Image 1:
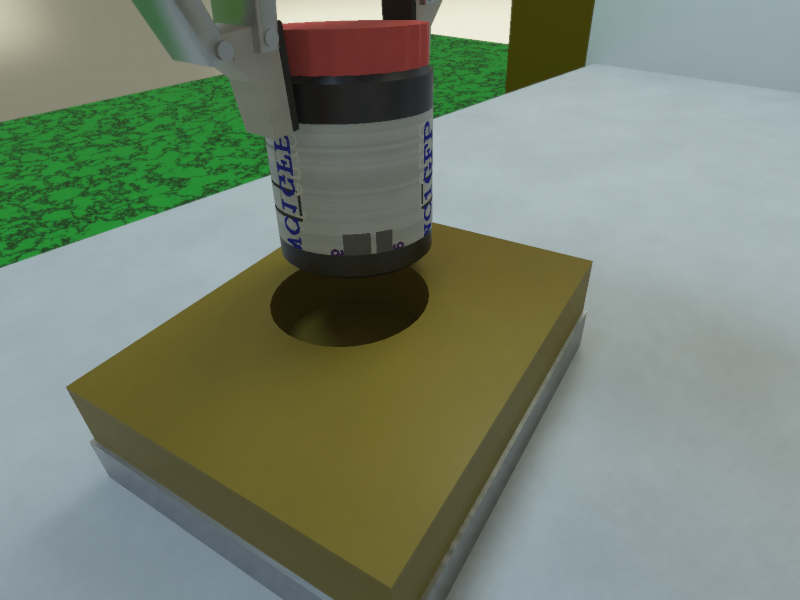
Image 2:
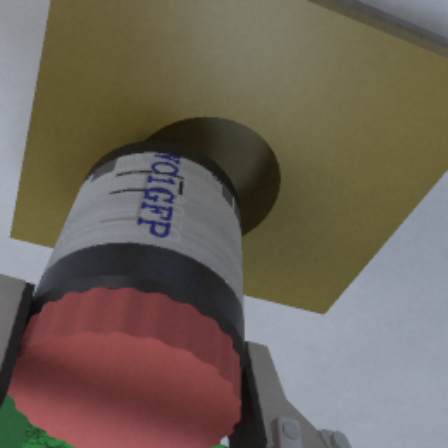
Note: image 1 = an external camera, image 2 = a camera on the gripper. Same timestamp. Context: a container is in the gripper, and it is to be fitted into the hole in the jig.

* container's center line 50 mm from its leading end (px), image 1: [348, 114]
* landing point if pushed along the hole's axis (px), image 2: [160, 190]
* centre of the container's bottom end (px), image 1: [357, 246]
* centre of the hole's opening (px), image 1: [349, 295]
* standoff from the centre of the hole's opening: 12 mm
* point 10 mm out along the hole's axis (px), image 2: [204, 203]
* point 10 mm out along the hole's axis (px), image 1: [347, 273]
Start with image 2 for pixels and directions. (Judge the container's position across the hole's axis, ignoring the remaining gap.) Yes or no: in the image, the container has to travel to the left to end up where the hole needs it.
No
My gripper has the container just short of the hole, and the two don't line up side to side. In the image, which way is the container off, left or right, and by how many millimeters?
Left, 16 mm
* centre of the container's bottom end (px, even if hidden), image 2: [159, 208]
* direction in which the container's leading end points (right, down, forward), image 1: [0.02, 0.87, 0.50]
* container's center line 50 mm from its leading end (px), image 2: [139, 314]
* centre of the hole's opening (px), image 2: [202, 188]
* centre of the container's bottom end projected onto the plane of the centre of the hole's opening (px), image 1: [360, 272]
